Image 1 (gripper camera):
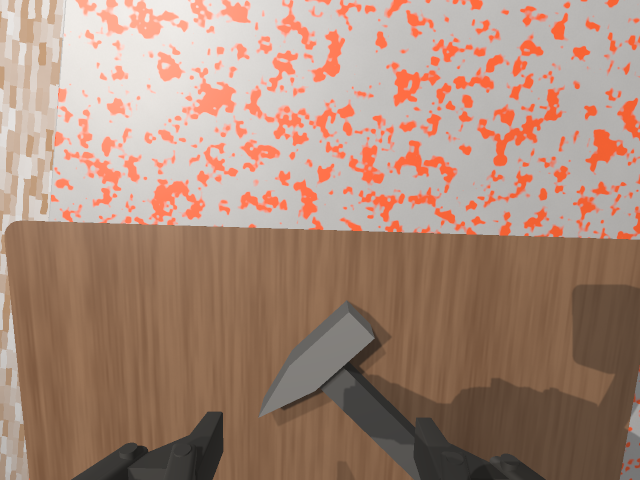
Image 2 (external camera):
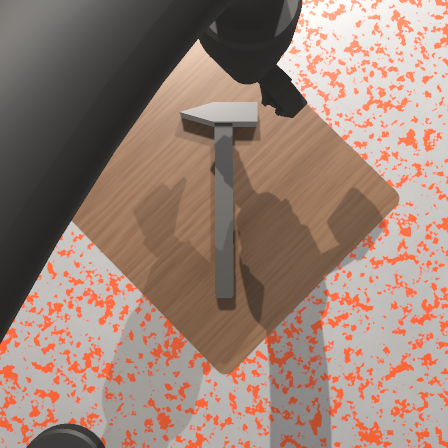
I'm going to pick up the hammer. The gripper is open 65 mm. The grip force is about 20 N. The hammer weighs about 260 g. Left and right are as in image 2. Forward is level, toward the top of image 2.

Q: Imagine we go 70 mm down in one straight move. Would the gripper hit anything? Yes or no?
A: No
